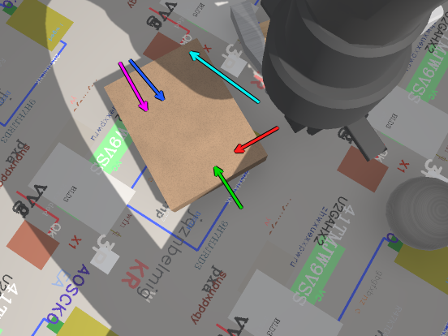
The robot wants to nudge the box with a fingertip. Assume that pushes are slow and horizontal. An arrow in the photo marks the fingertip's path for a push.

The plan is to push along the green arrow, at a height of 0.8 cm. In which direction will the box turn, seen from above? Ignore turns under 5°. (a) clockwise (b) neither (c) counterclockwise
b
